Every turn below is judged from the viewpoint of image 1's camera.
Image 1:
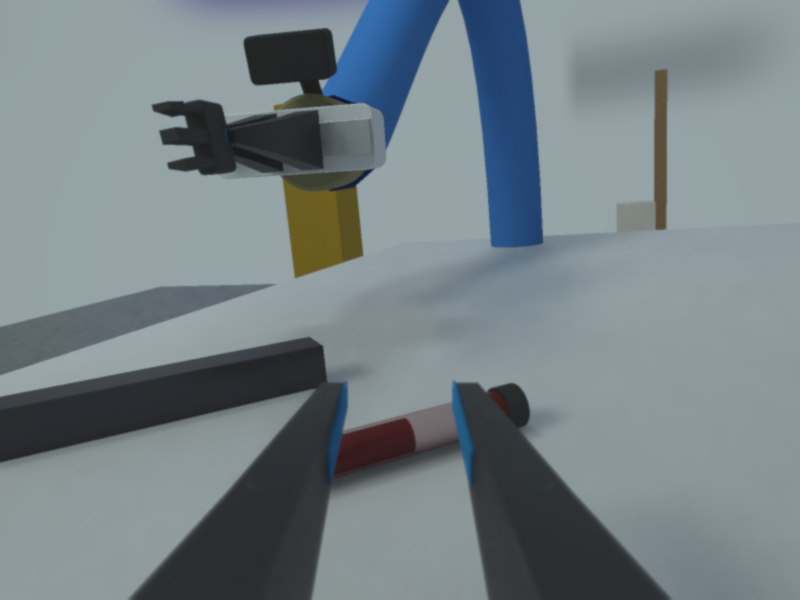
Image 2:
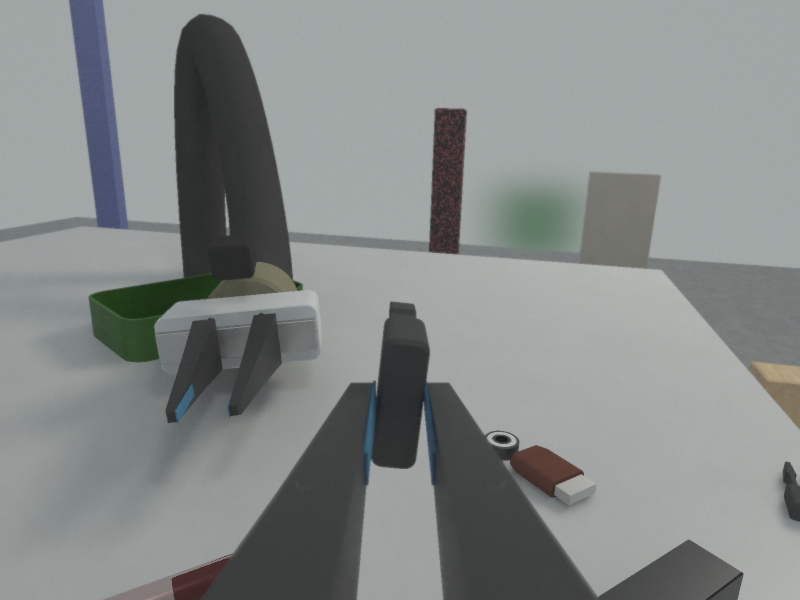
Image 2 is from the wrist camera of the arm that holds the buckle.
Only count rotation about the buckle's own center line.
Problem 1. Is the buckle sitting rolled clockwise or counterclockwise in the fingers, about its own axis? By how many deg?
6 degrees counterclockwise
